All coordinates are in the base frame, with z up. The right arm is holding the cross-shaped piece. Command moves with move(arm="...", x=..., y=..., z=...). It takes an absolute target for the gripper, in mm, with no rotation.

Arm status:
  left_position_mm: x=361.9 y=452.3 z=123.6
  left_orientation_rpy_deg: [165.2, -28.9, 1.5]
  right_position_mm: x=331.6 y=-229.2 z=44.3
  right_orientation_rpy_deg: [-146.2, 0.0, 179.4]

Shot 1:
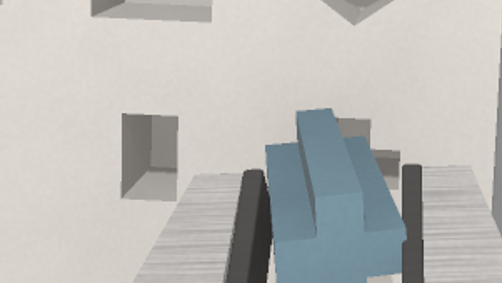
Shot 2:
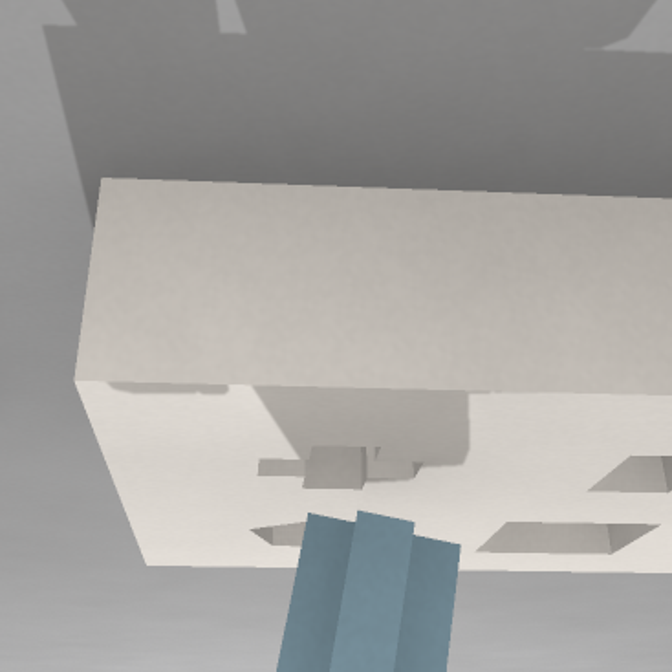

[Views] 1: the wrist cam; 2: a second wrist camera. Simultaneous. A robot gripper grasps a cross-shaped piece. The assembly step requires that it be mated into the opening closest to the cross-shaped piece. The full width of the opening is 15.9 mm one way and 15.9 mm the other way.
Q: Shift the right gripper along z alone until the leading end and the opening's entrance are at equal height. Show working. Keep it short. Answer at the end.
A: Now at x=331.6 y=-229.2 z=44.3
Move by x=0.0 y=0.0 z=-5.5
x: 331.6 + 0.0 = 331.6
y: -229.2 + 0.0 = -229.2
z: 44.3 - 5.5 = 38.8
Final answer: move(arm="right", x=331.6, y=-229.2, z=38.8)
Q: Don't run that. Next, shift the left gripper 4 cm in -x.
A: move(arm="left", x=321.9, y=452.3, z=123.6)
